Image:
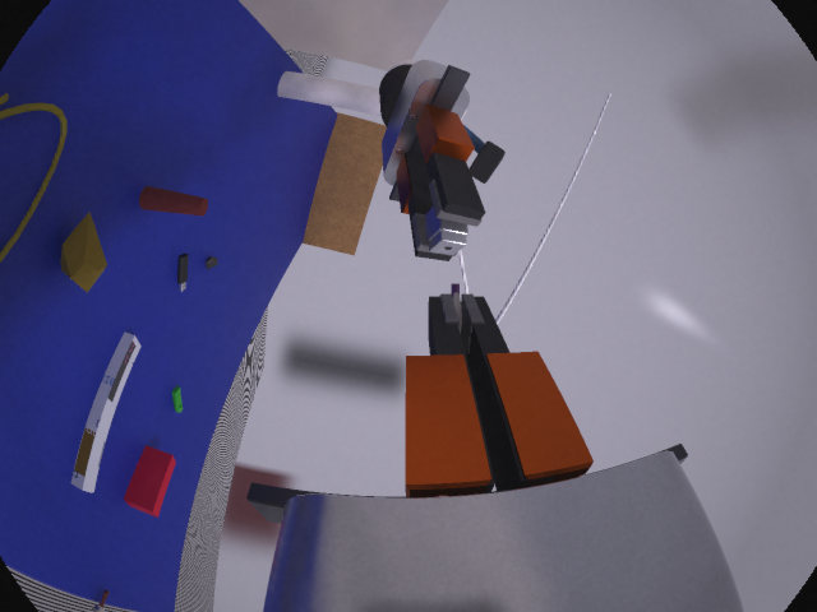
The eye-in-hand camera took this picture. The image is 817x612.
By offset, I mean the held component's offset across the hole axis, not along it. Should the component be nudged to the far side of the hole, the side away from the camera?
Yes
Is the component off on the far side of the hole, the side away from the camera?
No
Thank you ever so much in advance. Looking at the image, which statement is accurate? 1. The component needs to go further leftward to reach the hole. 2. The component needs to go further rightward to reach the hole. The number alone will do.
1
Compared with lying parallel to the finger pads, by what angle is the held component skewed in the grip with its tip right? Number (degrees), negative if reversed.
1
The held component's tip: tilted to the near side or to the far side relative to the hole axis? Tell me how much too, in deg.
Hard to tell from this view: probably between 26° to the near side and 8° to the far side. I'd look again from closer, or from another side.
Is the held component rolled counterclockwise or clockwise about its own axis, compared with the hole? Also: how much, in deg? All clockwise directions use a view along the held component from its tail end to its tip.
Can't tell exactly from this view: somewhere between 17° clockwise and 50° counterclockwise. A closer look or another angle would help.
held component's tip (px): [455, 283]
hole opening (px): [447, 248]
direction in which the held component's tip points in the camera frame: [0.00, -1.00, 0.00]
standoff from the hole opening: 22.8 mm
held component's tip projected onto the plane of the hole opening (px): [453, 243]
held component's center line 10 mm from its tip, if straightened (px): [456, 302]
